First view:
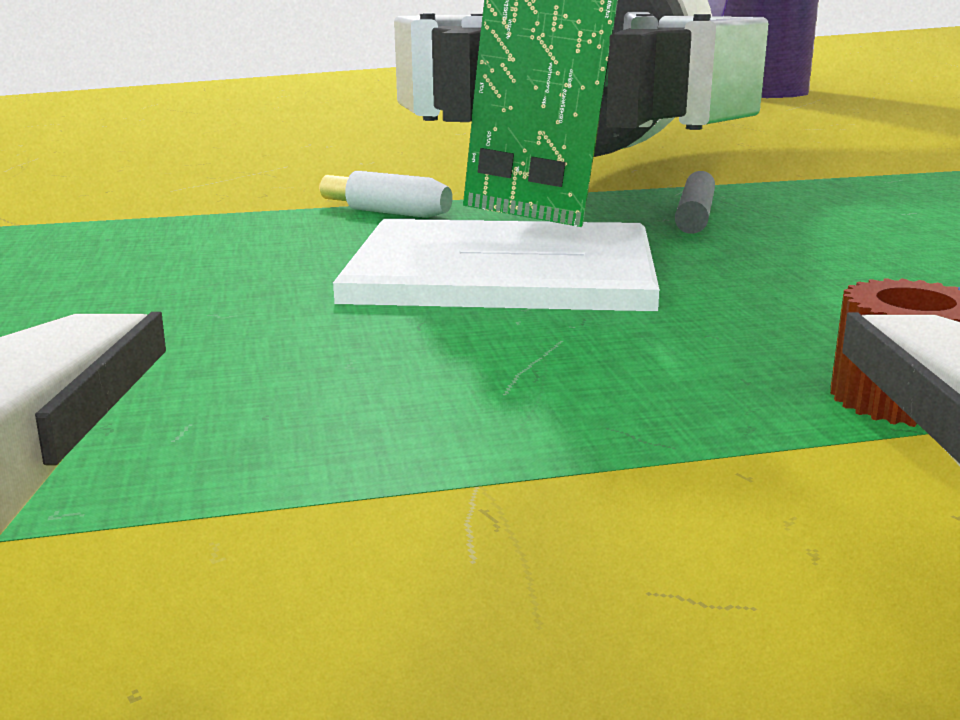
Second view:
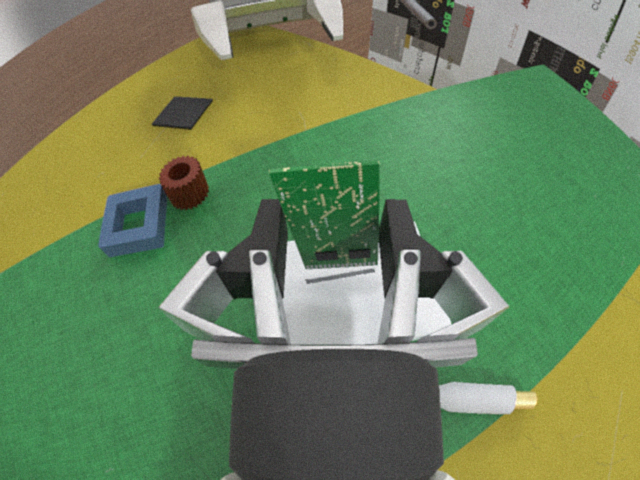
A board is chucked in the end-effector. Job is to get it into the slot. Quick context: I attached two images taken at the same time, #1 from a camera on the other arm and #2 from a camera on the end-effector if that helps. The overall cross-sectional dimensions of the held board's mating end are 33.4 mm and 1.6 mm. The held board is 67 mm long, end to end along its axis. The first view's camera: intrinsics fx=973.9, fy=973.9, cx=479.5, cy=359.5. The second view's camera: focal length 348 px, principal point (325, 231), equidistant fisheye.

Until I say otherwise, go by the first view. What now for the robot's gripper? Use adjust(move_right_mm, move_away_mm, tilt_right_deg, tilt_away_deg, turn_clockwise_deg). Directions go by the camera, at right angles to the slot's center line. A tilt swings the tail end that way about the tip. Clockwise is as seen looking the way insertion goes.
adjust(0.0, 0.0, -7, 1, -11)
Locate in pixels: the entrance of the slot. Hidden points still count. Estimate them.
(521, 252)
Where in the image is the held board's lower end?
(522, 216)
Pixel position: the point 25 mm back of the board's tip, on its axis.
(534, 123)
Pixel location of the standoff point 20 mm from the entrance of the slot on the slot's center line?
(522, 180)
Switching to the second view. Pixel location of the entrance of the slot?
(340, 275)
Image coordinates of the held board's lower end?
(341, 266)
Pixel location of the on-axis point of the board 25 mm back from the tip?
(336, 238)
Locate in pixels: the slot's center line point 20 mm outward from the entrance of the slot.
(342, 256)
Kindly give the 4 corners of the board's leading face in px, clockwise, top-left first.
(305, 266), (377, 262), (378, 265), (305, 269)
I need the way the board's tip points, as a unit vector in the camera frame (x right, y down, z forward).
[0.12, 0.53, 0.84]
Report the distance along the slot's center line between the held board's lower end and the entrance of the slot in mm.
10.3 mm
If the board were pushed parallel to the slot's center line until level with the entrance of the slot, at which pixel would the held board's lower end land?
(340, 275)
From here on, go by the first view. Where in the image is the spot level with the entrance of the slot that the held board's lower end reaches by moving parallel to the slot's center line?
(521, 252)
